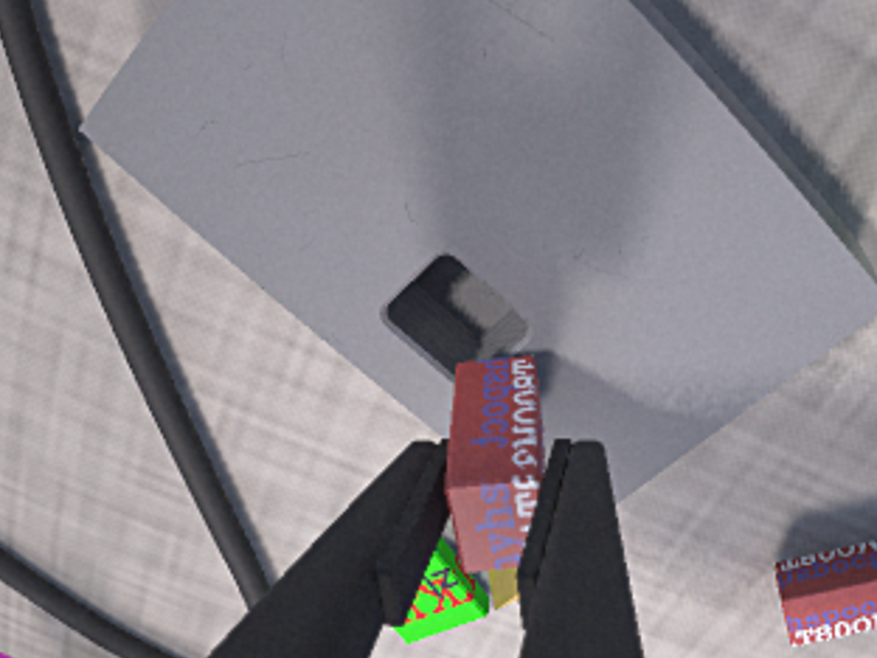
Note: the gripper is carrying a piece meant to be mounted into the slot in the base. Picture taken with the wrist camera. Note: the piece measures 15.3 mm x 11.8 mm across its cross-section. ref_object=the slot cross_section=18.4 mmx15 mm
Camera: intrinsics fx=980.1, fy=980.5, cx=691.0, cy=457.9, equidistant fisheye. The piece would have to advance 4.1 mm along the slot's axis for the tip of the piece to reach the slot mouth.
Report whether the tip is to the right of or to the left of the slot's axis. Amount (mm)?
9 mm right
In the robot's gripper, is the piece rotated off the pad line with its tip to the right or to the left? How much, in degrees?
8° left
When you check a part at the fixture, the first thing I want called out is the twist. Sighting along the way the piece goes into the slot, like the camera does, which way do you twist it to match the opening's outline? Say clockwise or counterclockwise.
counterclockwise
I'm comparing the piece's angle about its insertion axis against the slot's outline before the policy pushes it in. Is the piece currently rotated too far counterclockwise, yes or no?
No.
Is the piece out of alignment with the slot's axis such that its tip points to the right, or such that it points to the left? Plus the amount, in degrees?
4° left
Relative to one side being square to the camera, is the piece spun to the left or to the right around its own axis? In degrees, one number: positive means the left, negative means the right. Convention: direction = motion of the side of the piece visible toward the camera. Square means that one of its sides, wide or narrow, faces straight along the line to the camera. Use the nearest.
+8
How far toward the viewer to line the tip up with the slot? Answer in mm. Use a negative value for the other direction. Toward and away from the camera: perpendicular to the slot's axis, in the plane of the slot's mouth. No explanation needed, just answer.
+9
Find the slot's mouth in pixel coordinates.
(456, 322)
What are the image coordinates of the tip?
(501, 400)
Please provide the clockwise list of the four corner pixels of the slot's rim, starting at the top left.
(378, 314), (444, 251), (534, 331), (467, 389)
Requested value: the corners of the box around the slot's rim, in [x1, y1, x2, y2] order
[378, 251, 534, 389]
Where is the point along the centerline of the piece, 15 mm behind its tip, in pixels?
(499, 459)
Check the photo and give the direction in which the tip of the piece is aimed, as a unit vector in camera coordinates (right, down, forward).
[-0.14, -0.60, 0.79]
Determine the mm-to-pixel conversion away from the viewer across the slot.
5.8
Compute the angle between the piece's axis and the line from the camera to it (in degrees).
34
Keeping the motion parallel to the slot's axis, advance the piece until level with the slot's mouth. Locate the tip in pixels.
(503, 385)
